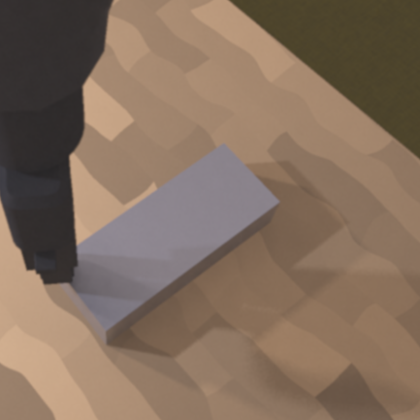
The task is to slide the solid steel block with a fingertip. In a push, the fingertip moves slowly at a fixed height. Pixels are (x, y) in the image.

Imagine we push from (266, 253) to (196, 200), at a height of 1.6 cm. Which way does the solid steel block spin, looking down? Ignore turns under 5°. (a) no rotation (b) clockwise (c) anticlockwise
c
